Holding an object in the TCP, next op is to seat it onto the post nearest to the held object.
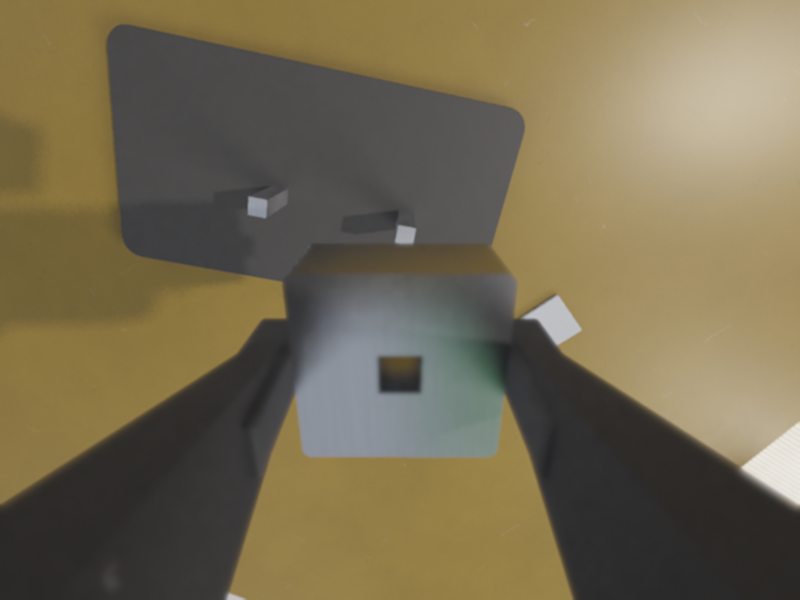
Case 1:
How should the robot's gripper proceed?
Twist the object 10.9 degrees clockwise, as seen from its rear end. Move the object 1.9 mm right and 0.6 mm up in the image. Then push it straight on.
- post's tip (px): (405, 235)
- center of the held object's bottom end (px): (400, 326)
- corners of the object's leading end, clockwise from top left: (306, 242), (493, 242), (479, 397), (320, 397)
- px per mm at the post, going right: 2.8
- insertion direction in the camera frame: [0.00, -0.39, 0.92]
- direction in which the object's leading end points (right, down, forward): [0.00, -0.39, 0.92]
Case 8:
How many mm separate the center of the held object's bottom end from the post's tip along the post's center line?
Unclear when looking along the axis: probably 64 to 79 mm. A side view would help.
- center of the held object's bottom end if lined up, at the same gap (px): (409, 323)
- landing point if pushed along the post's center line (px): (400, 237)
